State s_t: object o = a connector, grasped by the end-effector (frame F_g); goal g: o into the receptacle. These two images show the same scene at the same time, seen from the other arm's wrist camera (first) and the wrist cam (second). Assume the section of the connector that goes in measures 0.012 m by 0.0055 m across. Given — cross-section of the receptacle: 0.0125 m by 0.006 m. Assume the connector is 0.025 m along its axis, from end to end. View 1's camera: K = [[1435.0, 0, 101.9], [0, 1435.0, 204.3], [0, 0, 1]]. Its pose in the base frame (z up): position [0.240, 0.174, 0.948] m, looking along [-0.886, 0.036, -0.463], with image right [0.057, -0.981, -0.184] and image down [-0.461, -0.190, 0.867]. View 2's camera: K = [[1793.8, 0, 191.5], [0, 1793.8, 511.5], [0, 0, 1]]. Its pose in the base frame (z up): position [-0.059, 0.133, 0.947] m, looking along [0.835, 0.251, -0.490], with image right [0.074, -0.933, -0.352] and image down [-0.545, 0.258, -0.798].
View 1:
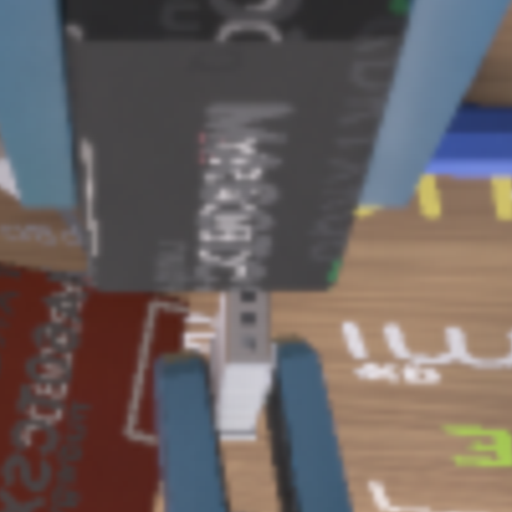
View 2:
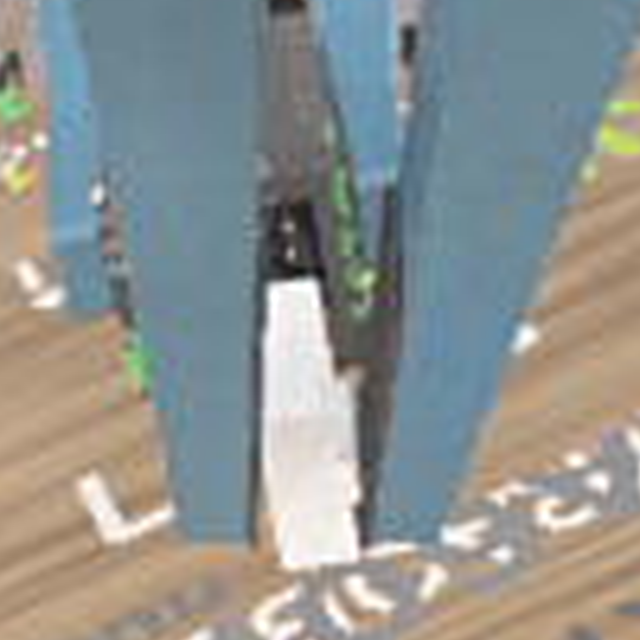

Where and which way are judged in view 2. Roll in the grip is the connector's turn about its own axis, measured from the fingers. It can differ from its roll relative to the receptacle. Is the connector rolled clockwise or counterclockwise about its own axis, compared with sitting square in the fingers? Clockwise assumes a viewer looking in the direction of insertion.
Counterclockwise
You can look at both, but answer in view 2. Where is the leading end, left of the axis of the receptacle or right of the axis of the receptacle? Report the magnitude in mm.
Left, 1 mm
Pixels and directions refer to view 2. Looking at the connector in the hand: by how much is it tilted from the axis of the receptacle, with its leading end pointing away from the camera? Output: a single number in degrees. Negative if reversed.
-1
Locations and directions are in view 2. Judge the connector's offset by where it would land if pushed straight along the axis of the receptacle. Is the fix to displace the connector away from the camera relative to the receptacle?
Yes
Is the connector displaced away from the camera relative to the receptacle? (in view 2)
No
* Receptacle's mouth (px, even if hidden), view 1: (267, 205)
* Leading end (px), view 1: (248, 319)
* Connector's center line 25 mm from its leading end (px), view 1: (232, 391)
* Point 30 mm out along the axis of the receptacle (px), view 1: (249, 318)
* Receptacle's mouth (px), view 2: (293, 260)
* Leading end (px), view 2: (295, 342)
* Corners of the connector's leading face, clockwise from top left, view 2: (253, 288), (315, 277), (337, 395), (277, 405)
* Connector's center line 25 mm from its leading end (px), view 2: (307, 492)
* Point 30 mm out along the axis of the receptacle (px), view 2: (311, 401)
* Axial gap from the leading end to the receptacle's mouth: 24 mm
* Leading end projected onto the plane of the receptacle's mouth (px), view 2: (282, 236)
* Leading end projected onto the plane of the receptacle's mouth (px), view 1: (263, 228)
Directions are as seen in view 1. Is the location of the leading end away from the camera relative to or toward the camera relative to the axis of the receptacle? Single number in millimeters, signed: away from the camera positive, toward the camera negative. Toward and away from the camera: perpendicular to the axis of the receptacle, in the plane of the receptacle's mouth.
-3
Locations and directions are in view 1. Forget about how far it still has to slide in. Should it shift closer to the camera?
No
